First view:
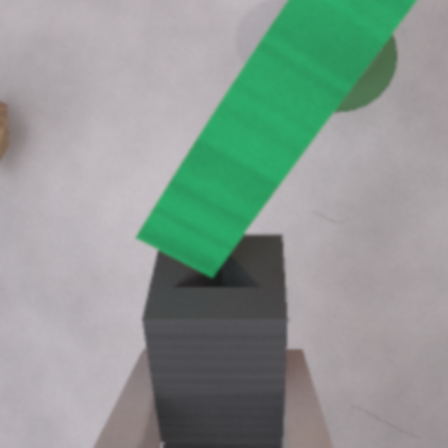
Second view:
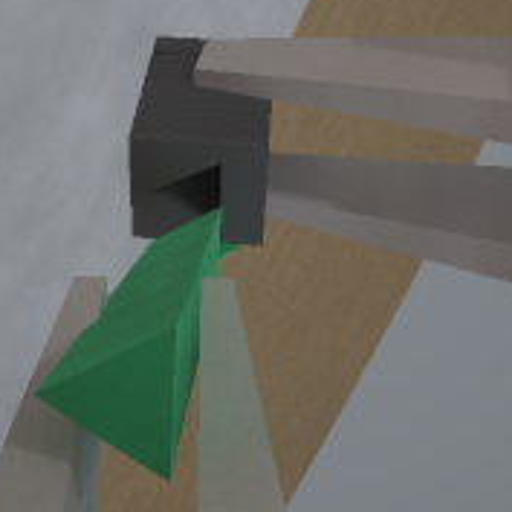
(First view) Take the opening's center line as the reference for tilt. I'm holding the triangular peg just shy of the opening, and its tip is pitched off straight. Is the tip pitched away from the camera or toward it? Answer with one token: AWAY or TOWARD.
AWAY
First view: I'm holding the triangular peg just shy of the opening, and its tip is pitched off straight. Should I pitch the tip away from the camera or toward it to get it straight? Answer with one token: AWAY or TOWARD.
TOWARD
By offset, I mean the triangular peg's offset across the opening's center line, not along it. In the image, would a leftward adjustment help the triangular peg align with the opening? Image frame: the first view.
No
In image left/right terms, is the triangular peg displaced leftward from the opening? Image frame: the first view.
Yes
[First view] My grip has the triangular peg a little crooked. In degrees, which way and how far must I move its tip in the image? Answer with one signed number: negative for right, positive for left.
-31.9°
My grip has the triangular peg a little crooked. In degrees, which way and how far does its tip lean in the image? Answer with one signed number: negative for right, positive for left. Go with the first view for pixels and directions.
31.9°
